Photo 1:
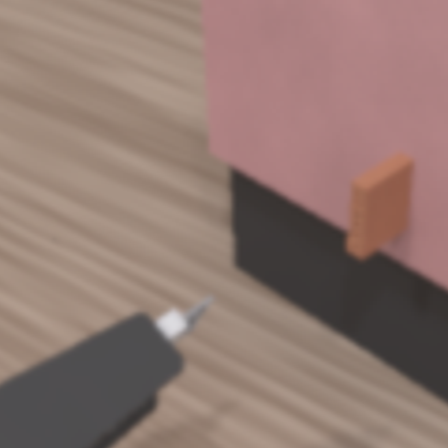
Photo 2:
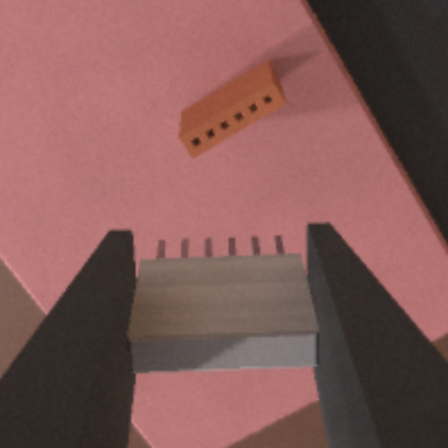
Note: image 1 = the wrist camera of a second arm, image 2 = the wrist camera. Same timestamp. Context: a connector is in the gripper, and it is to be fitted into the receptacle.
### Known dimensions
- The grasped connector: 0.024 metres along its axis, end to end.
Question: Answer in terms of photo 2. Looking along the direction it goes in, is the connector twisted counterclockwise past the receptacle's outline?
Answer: No.
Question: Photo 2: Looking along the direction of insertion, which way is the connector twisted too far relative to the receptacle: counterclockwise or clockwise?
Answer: clockwise
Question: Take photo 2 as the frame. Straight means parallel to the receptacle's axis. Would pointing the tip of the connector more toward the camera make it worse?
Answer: No
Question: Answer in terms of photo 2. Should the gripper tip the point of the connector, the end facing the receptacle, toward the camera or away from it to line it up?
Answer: Toward the camera
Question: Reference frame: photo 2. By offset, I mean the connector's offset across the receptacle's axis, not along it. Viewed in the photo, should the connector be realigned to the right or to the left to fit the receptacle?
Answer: Right
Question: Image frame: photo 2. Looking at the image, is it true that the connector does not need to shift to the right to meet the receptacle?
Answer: No
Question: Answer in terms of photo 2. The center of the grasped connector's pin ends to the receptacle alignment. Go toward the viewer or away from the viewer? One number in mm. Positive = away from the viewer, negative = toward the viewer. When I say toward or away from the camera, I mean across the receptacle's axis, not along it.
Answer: -0.6
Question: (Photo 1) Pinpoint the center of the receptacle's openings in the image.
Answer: (356, 220)
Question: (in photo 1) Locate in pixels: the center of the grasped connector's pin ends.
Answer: (202, 313)
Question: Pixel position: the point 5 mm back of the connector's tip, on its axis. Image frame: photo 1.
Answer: (181, 327)
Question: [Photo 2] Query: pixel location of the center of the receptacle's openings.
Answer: (232, 121)
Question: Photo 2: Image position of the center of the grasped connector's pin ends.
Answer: (220, 240)
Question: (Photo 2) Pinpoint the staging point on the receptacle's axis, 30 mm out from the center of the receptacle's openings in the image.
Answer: (237, 196)
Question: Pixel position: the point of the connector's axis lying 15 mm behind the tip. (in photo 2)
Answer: (222, 303)
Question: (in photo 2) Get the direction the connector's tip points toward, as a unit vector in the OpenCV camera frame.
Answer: [-0.02, -0.36, 0.93]
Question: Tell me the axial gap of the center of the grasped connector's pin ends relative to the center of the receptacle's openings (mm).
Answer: 41.3
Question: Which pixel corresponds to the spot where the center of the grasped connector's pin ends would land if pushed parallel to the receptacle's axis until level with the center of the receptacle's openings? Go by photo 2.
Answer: (217, 125)
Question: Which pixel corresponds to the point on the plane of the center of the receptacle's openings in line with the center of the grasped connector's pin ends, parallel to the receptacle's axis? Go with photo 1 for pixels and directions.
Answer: (359, 213)
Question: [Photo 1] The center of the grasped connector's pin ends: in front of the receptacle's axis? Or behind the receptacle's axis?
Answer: in front
